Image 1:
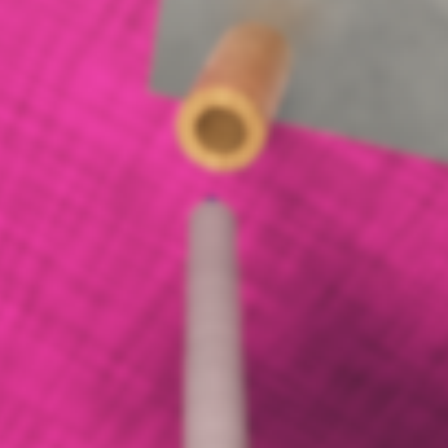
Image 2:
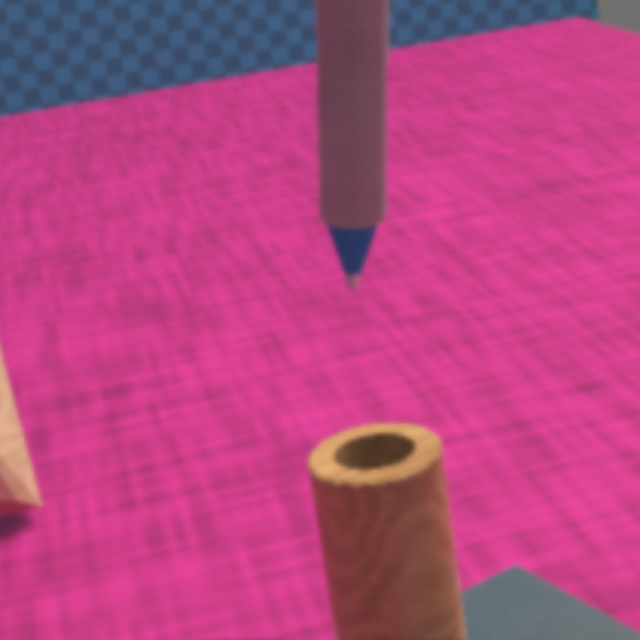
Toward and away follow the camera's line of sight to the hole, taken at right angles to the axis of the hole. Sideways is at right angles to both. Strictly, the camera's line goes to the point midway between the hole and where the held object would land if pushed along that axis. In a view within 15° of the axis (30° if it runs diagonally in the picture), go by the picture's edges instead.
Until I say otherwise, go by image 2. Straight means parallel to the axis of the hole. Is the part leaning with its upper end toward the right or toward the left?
Its upper end is leaning toward the right.

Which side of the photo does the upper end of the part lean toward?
The right.

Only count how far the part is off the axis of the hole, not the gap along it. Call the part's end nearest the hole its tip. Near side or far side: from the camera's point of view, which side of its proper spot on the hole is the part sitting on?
Near side

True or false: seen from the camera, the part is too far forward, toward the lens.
True

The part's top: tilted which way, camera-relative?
Toward the camera.
